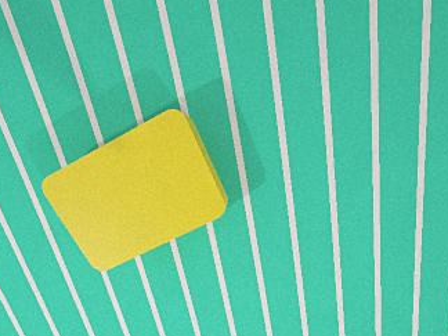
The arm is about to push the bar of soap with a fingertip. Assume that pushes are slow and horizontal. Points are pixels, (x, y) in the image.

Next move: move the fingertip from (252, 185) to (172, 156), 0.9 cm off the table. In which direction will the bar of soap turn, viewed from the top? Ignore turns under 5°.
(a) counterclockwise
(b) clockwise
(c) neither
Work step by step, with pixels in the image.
In the image, it goes mostly left.
The center of mass is at (141, 195).
The push's line passes above the center of mass.
Pushing left, above the center of mass, turns it counterclockwise.
Answer: a
